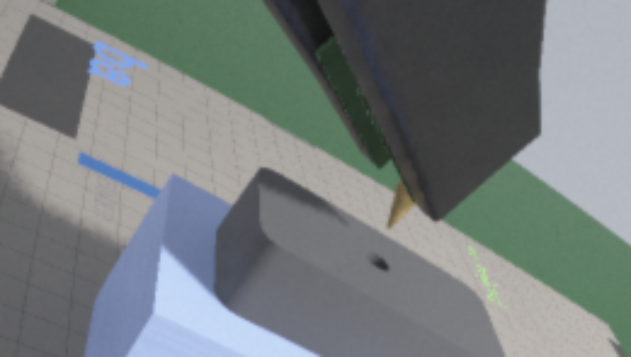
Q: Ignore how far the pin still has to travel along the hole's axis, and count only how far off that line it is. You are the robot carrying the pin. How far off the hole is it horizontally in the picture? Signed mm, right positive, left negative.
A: -2 mm

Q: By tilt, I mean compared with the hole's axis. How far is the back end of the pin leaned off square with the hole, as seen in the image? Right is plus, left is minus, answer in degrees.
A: -10°

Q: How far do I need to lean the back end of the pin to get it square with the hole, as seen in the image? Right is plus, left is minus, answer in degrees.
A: 10°

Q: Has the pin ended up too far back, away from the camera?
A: Yes

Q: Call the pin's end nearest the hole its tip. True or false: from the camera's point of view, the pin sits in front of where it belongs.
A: False

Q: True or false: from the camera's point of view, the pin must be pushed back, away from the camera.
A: False
